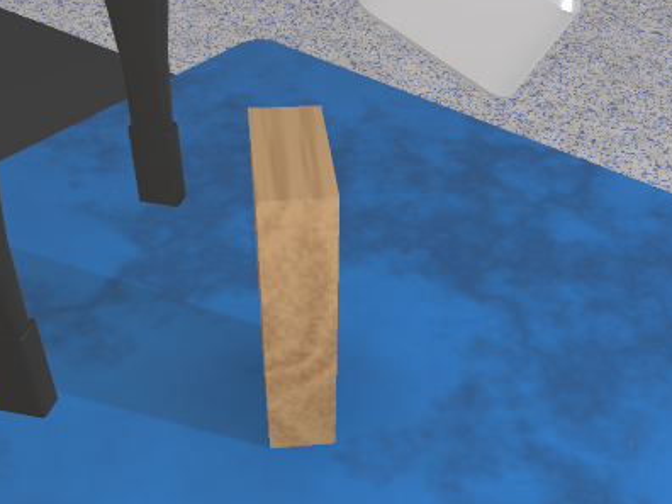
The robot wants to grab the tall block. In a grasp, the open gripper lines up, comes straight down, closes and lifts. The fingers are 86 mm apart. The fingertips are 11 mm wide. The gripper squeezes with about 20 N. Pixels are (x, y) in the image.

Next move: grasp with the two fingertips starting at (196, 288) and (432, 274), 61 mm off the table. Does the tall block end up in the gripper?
Yes.
